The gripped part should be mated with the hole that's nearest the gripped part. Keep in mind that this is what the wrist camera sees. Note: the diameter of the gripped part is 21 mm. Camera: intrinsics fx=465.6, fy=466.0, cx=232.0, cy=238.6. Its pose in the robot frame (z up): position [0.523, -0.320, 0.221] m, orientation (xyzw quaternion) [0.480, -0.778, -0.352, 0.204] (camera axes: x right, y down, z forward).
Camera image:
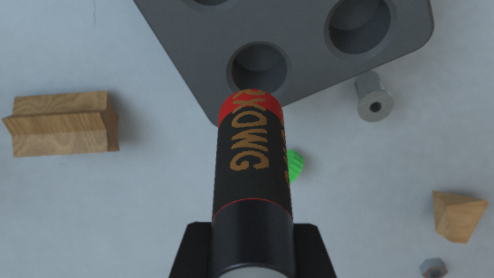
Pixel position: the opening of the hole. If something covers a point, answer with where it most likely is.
(259, 73)
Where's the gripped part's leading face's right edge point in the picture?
(283, 116)
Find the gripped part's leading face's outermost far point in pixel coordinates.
(251, 143)
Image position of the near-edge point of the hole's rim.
(258, 46)
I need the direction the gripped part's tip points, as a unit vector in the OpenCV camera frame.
[0.02, -0.74, 0.67]
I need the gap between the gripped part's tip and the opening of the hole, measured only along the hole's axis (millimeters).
37.8 mm
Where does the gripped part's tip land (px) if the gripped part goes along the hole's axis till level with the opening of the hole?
(250, 61)
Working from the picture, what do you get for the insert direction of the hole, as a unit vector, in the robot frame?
[0.00, 0.00, -1.00]
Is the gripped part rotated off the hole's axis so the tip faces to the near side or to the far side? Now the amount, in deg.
0°
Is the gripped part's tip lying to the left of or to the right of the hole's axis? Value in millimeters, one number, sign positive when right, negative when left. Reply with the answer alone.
-3.3
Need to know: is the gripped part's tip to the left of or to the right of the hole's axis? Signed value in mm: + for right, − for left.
-3.3
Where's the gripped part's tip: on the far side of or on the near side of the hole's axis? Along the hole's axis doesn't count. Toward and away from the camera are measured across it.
near side
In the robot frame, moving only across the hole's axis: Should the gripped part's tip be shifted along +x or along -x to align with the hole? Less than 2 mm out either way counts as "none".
-x
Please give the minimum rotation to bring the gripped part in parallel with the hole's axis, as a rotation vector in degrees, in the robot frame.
[0, 0, 0]
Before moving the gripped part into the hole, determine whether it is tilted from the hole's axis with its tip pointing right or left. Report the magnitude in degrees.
0°
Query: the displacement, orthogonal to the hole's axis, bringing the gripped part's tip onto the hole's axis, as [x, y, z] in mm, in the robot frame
[-6.3, -0.9, 0.0]
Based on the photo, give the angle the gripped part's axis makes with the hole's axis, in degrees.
0°
